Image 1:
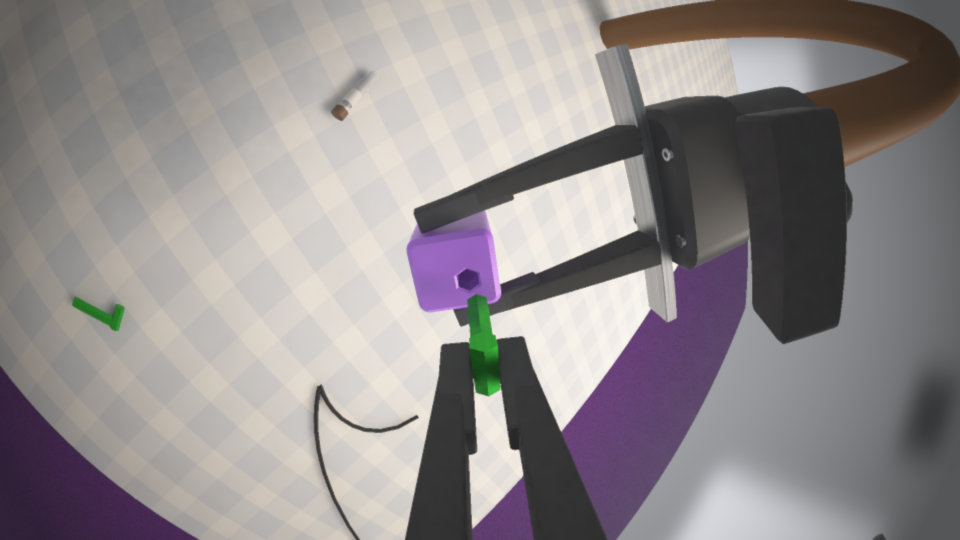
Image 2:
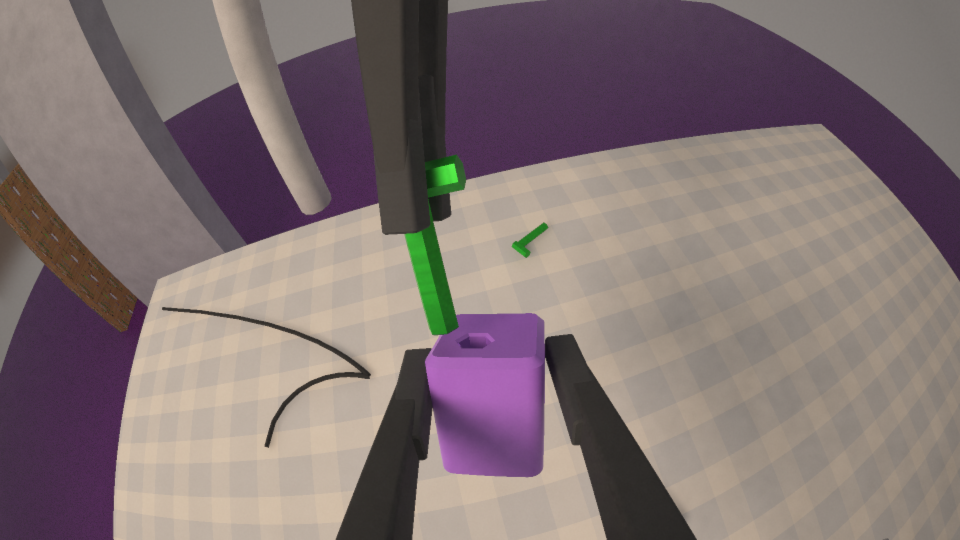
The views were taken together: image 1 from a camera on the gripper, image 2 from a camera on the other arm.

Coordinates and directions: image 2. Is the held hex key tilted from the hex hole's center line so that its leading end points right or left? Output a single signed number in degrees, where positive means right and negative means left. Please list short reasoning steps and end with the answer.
Leading end at (444, 329)
20 mm back along its center line: (423, 249)
If it were straight, that would be at (435, 248)
The difference has a component of 11.5 px left
At about 4.41 px/mm, that's 11.5 / 4.41 = 2.6 mm
Its back end leans asin(2.6 / 20) = 7° that way, so its leading end points right
Answer: 7
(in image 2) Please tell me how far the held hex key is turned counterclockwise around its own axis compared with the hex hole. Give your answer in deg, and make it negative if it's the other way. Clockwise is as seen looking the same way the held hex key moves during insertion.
-4
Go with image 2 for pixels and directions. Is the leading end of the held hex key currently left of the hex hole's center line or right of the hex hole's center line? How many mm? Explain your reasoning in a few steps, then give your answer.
Leading end at (444, 329), hex hole at (474, 340)
Gap along the axis ≈ 3.8 mm
Pushed straight in, it lands at (446, 343)
Its miss has a component of 29.0 px left
Scale that way ≈ 4.08 px/mm
Offset = 29.0 / 4.08 = 7.1 mm
Answer: Left, 7.1 mm
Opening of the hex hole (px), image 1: (468, 280)
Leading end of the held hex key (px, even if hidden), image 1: (477, 302)
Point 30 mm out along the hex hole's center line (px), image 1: (470, 324)
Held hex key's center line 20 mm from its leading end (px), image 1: (481, 340)
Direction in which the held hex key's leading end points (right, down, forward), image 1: [-0.07, -0.49, 0.87]
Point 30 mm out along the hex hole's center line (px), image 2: (464, 218)
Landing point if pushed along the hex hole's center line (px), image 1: (476, 297)
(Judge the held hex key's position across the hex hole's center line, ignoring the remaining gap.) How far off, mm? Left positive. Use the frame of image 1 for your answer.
-2.6 mm
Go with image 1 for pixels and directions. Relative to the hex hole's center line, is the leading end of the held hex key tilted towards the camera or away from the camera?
Towards
